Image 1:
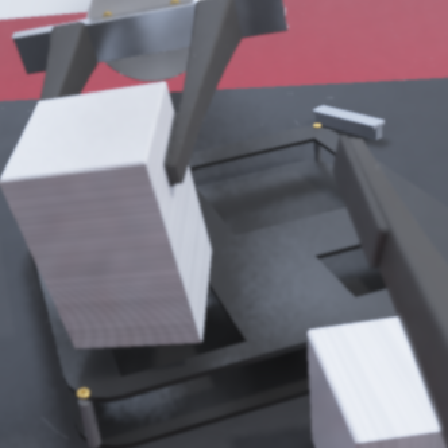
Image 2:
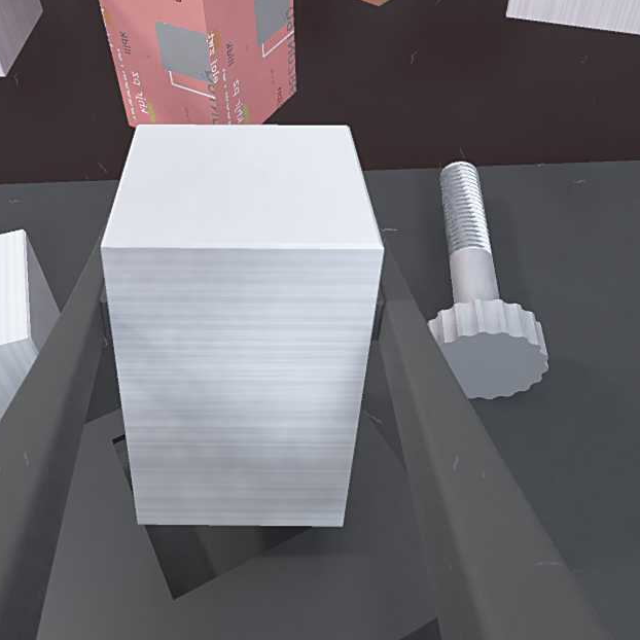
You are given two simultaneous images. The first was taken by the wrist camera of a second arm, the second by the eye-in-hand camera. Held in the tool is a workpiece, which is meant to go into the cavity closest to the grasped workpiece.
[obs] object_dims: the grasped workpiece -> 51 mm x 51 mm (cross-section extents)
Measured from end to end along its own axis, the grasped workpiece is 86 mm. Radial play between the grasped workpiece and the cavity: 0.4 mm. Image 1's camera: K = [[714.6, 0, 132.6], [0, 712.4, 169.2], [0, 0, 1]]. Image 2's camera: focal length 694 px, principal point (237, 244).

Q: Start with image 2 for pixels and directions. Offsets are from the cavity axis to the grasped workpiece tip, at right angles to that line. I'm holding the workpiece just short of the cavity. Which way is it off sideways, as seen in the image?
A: Right.

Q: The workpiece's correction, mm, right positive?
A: -6.6 mm

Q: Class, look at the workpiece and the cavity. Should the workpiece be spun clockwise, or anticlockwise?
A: anticlockwise

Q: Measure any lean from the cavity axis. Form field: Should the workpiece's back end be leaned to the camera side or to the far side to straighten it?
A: The back end should be leaned 9° to the camera side.

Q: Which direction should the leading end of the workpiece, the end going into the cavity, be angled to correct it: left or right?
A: right

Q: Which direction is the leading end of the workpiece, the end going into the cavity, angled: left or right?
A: left

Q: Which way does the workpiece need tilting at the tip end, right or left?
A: Right
